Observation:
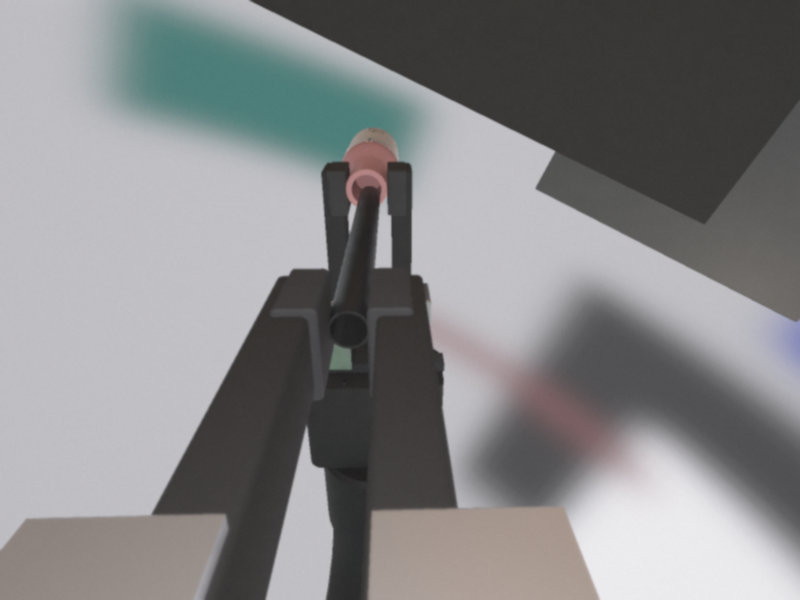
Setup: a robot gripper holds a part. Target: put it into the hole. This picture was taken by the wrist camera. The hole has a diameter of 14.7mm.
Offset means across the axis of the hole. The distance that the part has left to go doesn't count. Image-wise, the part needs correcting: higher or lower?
Higher

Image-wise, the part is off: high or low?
Low

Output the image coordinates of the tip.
[369, 196]

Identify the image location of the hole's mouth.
[366, 189]

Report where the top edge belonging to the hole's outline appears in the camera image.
[365, 174]

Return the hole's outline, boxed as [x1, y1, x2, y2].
[351, 174, 381, 204]

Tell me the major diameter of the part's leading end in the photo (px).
21 px

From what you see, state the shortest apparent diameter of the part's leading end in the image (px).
21 px

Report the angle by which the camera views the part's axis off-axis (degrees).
14°

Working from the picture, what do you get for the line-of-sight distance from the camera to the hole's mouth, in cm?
24.4 cm

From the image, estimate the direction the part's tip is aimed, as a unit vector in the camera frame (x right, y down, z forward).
[-0.03, -0.42, 0.91]

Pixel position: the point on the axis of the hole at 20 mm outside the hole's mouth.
[364, 200]

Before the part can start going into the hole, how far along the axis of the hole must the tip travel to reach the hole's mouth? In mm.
Unclear when looking along the axis: roughly 3 to 29 mm. A look from the side would help.

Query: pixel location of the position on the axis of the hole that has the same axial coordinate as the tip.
[365, 193]

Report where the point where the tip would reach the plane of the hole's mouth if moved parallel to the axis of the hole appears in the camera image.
[370, 192]

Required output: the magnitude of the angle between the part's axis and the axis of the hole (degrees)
0°
